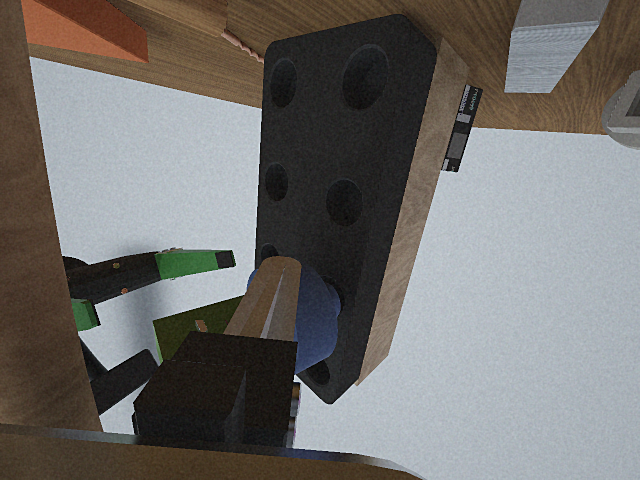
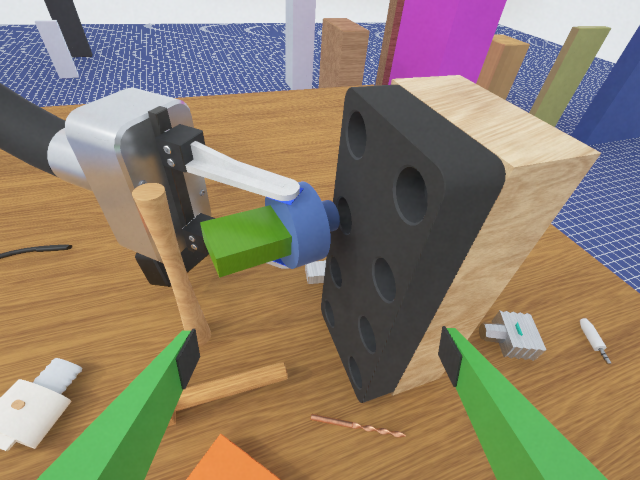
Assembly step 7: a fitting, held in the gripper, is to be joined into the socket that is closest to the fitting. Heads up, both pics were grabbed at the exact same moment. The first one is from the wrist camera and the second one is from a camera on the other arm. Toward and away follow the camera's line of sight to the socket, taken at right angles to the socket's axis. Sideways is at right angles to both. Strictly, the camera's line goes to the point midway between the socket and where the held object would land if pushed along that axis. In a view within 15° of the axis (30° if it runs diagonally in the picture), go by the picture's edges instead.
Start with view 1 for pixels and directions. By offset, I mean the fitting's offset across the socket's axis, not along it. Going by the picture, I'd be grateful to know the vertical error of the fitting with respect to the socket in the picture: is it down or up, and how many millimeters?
Down, 2.2 mm
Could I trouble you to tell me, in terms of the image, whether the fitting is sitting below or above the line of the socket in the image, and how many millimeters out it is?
Below, 2.2 mm
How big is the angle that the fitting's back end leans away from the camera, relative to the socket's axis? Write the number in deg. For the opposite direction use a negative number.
7
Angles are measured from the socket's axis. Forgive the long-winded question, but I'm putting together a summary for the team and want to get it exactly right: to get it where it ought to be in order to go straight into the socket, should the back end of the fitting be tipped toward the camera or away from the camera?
Toward
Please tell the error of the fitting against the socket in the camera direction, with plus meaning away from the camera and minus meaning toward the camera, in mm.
-5.5 mm
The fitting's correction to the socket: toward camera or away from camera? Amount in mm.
Away from camera, 5.5 mm.
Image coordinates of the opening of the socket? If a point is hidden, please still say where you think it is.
[327, 296]
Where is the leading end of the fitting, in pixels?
[328, 300]
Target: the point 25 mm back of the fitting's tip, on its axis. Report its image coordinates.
[287, 315]
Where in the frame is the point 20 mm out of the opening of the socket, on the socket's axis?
[300, 309]
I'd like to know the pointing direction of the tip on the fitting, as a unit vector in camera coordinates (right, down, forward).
[0.78, -0.14, 0.60]
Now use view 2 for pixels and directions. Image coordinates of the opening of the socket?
[343, 215]
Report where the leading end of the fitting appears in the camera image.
[331, 214]
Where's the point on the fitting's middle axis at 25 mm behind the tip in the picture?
[295, 225]
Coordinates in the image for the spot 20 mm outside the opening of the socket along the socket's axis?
[312, 221]
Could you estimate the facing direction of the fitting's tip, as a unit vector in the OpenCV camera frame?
[0.87, -0.27, 0.40]
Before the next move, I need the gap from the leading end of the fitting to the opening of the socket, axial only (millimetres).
5.4
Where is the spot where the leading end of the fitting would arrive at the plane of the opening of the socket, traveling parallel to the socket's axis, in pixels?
[339, 213]
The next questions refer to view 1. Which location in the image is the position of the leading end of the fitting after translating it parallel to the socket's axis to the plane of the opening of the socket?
[334, 296]
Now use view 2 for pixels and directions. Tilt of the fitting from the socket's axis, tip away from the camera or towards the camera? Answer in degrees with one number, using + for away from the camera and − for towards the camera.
8
